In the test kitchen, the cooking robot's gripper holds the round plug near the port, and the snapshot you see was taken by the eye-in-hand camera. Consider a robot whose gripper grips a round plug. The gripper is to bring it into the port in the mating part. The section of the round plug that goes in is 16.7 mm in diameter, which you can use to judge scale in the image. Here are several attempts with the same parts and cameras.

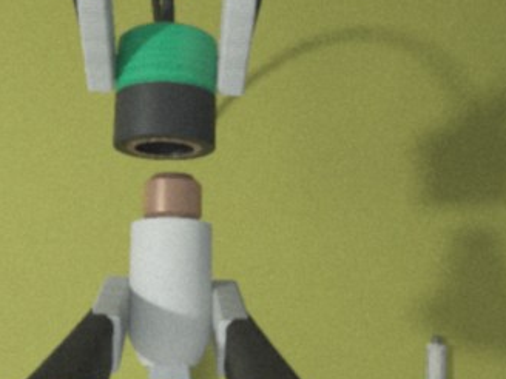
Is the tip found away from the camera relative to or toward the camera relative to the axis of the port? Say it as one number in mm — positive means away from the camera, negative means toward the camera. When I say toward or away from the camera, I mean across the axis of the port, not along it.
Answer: -0.4

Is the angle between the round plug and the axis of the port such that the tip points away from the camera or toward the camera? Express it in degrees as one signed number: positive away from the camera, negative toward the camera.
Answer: 2.2

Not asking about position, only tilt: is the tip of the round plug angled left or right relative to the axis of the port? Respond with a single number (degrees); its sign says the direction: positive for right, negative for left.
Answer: -0.6

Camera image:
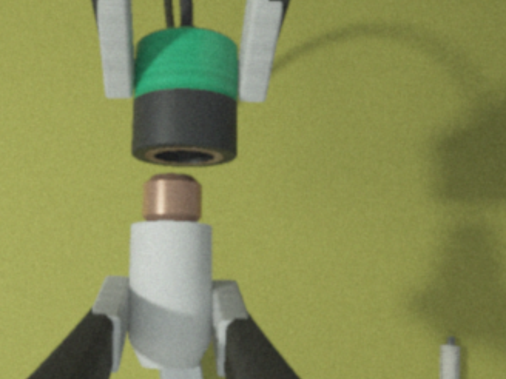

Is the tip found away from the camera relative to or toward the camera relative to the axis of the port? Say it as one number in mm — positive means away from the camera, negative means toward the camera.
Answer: 2.0

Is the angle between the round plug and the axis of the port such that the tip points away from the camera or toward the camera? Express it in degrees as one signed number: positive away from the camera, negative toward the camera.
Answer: -0.1

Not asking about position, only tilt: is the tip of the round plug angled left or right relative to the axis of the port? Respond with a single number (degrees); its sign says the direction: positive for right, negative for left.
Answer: -0.6

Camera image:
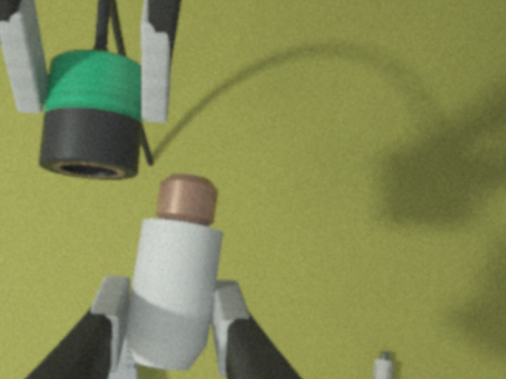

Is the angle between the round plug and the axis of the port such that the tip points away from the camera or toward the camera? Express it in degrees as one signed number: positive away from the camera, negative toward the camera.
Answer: -0.3

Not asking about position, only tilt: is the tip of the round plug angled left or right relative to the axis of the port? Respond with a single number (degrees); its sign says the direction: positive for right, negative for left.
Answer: 4.6
